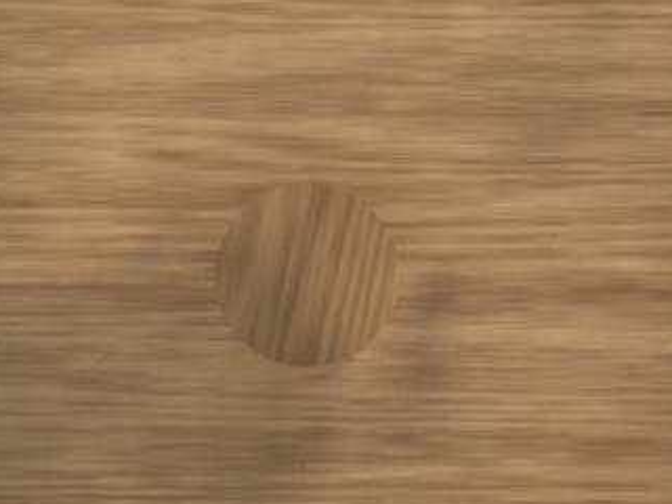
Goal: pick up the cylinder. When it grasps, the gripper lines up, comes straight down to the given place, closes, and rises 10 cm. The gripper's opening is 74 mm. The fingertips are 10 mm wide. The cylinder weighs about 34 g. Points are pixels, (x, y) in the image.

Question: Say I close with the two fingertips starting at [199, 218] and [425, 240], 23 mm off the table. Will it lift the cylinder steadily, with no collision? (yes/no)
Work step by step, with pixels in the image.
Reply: Way in: clear.
Between the pads: nothing. They close 2 mm short of it.
Answer: no
